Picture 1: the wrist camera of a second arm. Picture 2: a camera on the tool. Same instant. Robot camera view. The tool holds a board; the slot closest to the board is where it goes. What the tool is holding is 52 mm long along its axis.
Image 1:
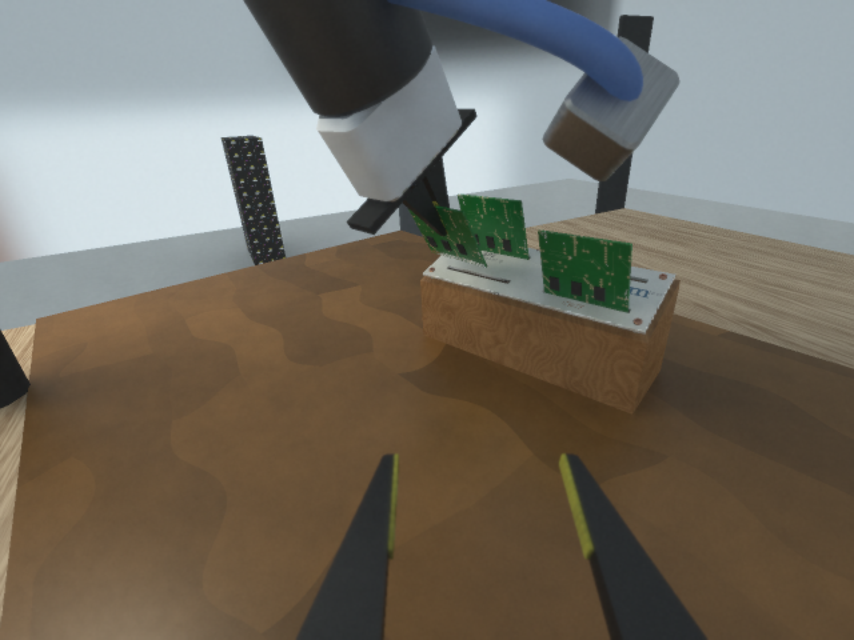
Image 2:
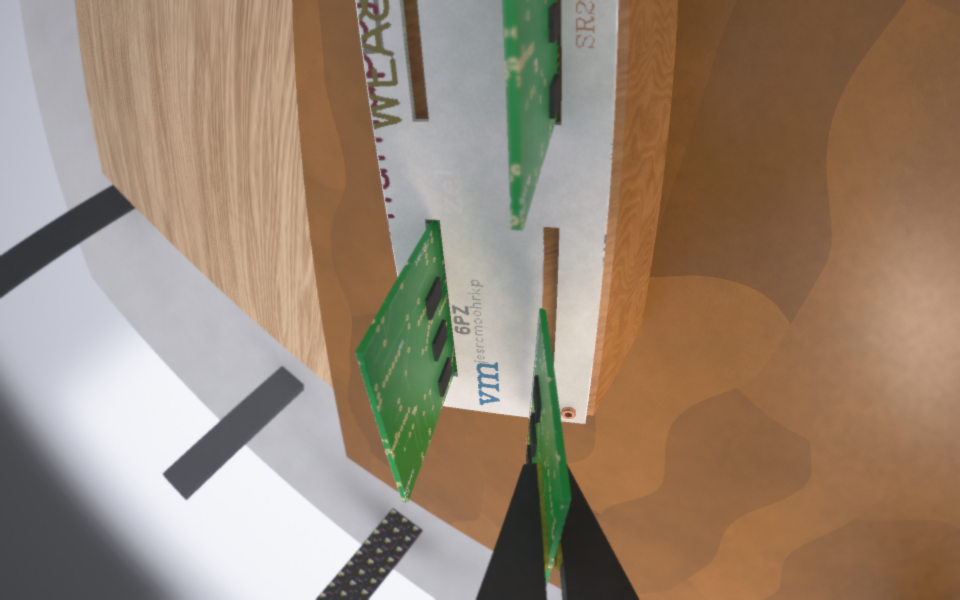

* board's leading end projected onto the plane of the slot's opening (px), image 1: [460, 268]
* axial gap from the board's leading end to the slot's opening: 8.3 mm
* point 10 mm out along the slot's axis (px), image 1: [474, 263]
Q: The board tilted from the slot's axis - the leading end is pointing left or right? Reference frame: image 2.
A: left
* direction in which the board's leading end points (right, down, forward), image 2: [0.00, -0.61, 0.79]
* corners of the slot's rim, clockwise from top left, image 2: [543, 226], [559, 227], [552, 388], [539, 386]
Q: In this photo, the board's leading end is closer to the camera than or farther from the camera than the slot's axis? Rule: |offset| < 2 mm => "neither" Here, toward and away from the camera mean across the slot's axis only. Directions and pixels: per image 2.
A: farther
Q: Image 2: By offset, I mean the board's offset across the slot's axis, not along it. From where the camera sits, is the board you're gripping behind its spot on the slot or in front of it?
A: Behind
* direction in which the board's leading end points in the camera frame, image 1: [0.38, 0.58, 0.72]
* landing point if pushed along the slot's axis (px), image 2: [539, 360]
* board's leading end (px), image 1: [458, 259]
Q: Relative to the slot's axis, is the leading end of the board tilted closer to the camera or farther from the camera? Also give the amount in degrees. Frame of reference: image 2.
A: 1 degree farther
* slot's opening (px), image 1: [477, 274]
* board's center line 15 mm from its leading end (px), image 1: [451, 245]
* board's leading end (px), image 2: [535, 382]
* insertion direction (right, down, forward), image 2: [0.22, -0.60, 0.77]
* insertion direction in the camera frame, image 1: [0.25, 0.73, 0.63]
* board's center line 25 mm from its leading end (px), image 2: [542, 458]
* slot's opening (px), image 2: [549, 317]
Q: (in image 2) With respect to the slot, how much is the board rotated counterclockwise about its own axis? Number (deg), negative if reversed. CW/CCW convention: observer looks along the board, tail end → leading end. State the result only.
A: -3
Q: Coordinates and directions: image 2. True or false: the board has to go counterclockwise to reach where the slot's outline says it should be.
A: True.
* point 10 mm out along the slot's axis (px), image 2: [544, 343]
